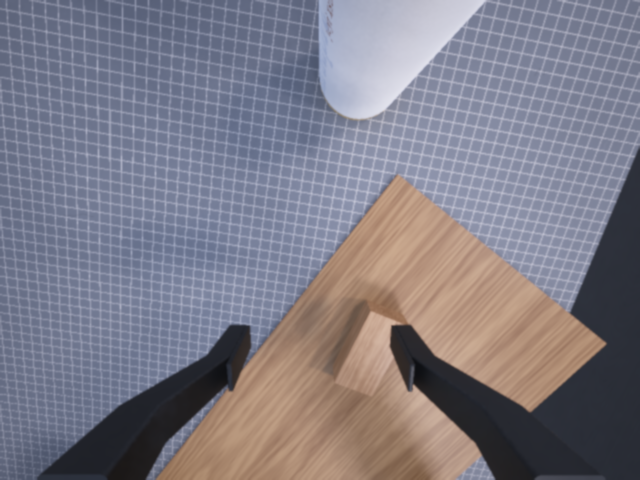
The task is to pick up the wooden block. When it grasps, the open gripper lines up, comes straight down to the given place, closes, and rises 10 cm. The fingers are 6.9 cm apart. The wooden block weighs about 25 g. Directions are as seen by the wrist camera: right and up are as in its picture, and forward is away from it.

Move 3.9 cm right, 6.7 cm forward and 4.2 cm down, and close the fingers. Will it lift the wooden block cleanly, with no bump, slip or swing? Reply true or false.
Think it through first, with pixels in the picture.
Open fingertips: (326, 359) and (418, 359)
Their height above the table: 2.2 cm
Way in: clear.
Between the pads: nothing. They close 0.3 cm short of it.
Answer: false
